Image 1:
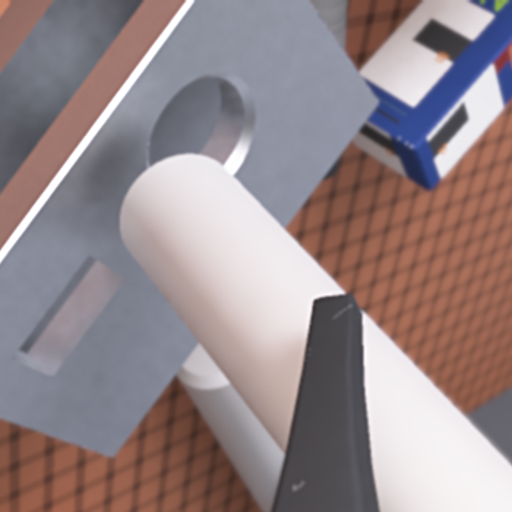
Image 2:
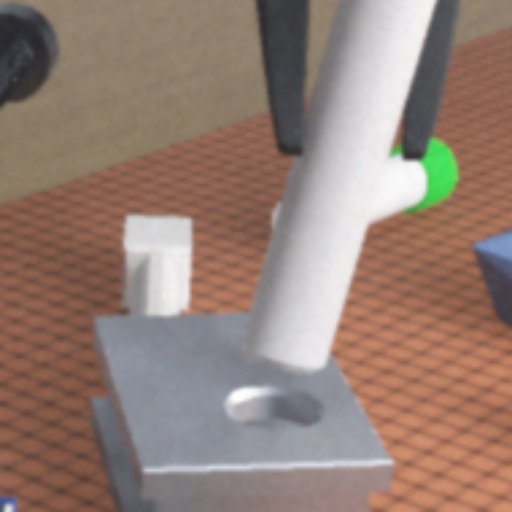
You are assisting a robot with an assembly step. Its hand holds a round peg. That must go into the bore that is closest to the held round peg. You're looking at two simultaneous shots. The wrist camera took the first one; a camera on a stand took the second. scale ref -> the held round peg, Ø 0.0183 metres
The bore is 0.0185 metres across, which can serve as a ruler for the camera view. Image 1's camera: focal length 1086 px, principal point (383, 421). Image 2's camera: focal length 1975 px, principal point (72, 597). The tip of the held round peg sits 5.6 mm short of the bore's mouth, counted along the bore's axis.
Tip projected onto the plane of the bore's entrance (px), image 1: (150, 188)
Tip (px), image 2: (280, 362)
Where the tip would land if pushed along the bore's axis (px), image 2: (278, 386)
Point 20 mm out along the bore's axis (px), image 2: (281, 318)
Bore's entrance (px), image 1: (203, 139)
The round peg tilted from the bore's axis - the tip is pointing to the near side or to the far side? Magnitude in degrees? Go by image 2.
Near side, 12°
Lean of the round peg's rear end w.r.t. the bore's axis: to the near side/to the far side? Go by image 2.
Far side
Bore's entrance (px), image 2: (274, 408)
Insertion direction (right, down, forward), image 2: [-0.02, 0.86, 0.51]
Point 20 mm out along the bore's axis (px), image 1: (295, 203)
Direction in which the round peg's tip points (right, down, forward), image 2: [-0.24, 0.91, 0.34]
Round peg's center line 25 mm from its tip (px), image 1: (252, 297)
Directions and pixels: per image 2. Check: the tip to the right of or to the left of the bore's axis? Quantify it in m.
Right, 0.0003 m
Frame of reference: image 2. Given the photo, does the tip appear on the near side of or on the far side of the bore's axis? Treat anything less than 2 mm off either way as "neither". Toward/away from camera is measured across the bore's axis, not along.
Far side
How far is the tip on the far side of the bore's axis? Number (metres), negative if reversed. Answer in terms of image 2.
0.0110
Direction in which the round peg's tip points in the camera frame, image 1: [-0.52, -0.59, 0.61]
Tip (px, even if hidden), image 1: (174, 206)
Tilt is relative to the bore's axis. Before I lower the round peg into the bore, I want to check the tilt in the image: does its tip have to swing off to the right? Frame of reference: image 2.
Yes
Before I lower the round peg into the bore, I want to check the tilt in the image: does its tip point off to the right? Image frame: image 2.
No
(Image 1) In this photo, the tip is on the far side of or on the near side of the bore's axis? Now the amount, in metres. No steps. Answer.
Near side, 0.0036 m
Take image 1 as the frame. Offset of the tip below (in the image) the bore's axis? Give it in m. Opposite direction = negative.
0.0104
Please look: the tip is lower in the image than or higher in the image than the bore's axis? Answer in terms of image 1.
Lower
